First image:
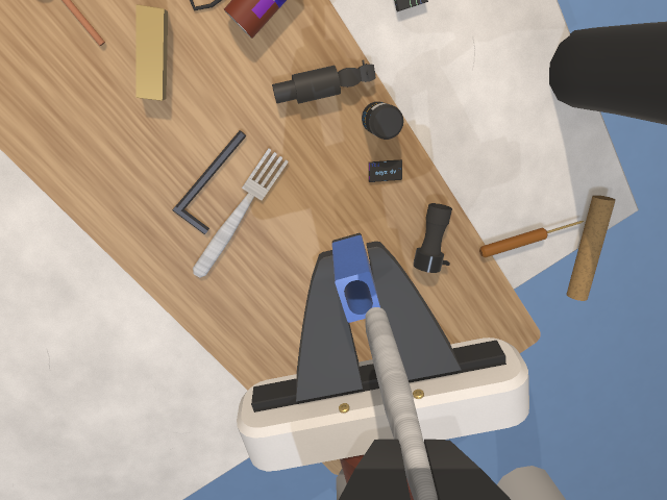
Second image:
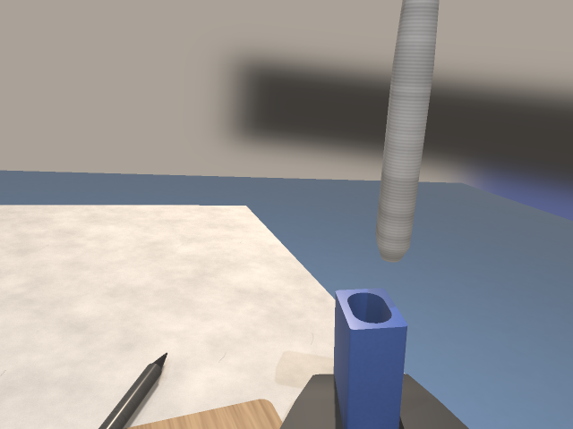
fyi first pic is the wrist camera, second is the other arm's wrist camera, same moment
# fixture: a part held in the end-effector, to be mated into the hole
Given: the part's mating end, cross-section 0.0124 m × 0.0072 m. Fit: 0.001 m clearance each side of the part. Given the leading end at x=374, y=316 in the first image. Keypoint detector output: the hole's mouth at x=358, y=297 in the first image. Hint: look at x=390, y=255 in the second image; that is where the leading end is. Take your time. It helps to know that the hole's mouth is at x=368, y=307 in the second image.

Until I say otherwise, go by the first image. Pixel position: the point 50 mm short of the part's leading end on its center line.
x=404, y=424
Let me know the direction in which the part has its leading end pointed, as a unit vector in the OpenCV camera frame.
[-0.08, -0.42, 0.91]
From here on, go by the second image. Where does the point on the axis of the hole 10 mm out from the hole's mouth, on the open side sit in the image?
x=370, y=269
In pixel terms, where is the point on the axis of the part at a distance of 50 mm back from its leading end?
x=418, y=17
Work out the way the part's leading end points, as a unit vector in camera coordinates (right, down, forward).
[-0.02, 0.94, 0.34]
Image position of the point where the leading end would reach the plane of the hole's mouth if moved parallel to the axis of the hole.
x=386, y=308
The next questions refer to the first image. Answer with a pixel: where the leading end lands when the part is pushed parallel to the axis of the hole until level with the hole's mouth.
x=370, y=297
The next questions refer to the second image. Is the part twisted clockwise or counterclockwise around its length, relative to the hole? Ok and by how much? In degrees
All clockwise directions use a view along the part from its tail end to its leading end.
clockwise, 12°
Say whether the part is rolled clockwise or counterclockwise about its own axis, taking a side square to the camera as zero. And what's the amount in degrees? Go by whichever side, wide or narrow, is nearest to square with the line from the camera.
counterclockwise, 8°
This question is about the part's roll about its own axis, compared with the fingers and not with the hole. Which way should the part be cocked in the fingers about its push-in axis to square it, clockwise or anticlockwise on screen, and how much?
clockwise, 4°
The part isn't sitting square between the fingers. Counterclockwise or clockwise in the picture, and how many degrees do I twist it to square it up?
Clockwise, 4°
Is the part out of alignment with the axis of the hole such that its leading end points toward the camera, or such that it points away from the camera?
away
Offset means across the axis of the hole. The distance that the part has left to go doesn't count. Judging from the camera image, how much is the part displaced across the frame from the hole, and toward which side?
4.2 mm toward the right
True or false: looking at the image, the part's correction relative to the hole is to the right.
False
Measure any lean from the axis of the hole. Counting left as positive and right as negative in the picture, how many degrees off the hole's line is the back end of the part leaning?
-3°
